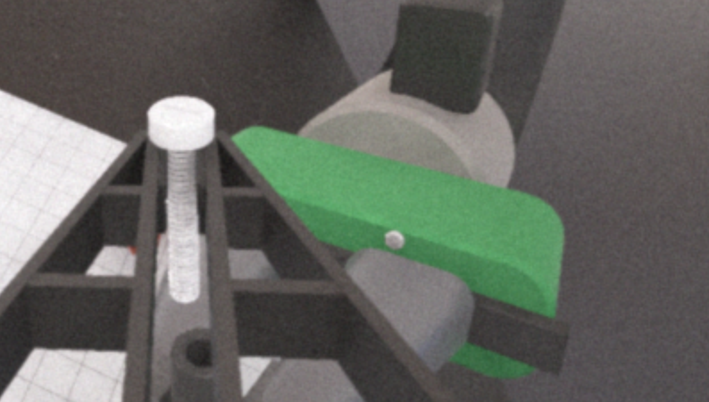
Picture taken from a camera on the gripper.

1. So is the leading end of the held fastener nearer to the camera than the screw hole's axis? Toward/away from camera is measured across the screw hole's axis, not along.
no
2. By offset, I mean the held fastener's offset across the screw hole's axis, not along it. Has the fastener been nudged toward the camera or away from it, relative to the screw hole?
Away from it
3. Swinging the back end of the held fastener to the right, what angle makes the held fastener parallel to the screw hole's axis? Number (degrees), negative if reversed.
1
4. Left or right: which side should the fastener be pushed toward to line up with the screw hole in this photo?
right
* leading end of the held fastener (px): (184,293)
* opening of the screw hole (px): (203,350)
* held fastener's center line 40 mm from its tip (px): (181,112)
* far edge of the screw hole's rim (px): (203,336)
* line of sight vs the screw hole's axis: 44°
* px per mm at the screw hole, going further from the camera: 4.1
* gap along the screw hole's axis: 0.6 cm
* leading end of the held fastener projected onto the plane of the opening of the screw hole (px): (184,317)
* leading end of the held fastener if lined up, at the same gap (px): (203,325)
